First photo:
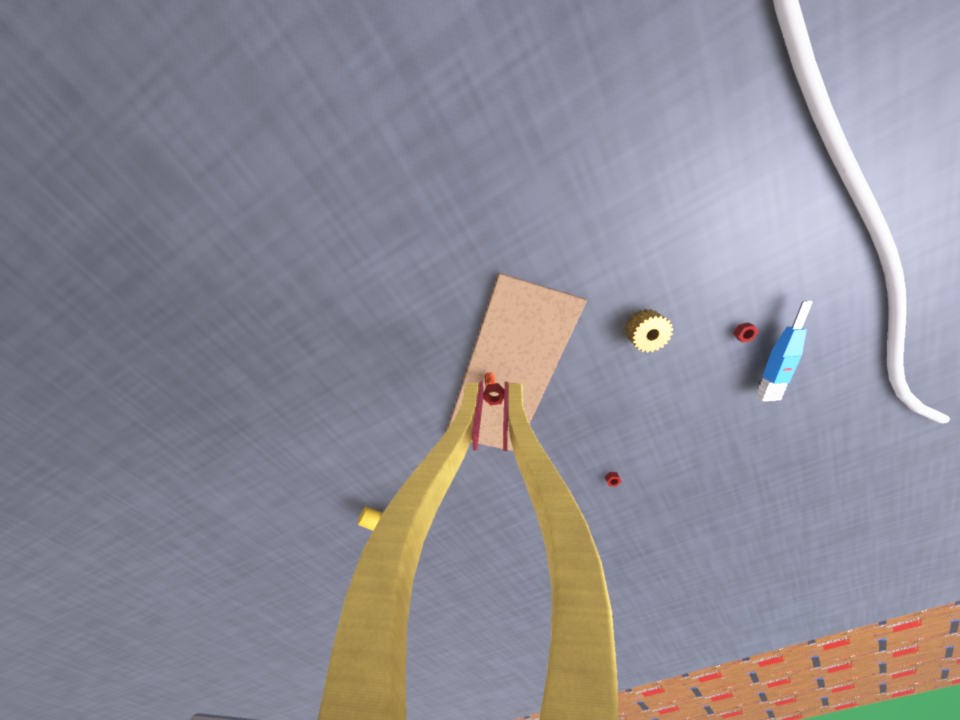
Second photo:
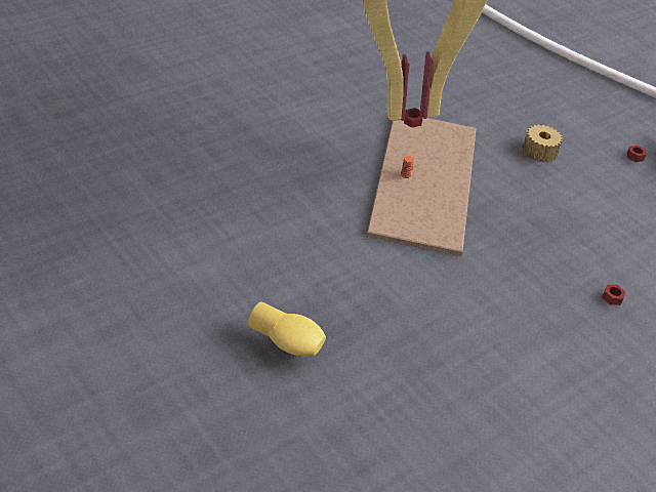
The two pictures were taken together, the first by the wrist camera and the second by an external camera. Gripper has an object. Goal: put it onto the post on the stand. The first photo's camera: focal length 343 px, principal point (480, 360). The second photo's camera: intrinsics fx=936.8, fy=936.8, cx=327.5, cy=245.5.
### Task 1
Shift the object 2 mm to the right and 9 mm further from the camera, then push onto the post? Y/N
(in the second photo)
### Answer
No. That move goes the wrong way. Tilt the object's back end 5° to the right and 5° further from the camera, pivoting on its leading end. Shift the object 2 mm to the right and 9 mm nearer to the camera. Then guide it straight on.
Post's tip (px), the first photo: (490, 387)
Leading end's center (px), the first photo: (494, 391)
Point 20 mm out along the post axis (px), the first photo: (493, 408)
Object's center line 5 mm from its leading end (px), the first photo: (493, 397)
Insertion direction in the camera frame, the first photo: [-0.03, -0.47, 0.88]
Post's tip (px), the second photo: (409, 158)
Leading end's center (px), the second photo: (413, 121)
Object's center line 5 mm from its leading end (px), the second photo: (413, 114)
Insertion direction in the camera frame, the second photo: [-0.12, 0.72, 0.68]
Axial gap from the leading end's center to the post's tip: 18 mm
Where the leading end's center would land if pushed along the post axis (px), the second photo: (407, 148)
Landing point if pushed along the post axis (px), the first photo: (492, 372)
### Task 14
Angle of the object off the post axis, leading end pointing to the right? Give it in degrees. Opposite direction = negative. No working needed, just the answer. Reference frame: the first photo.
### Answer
7
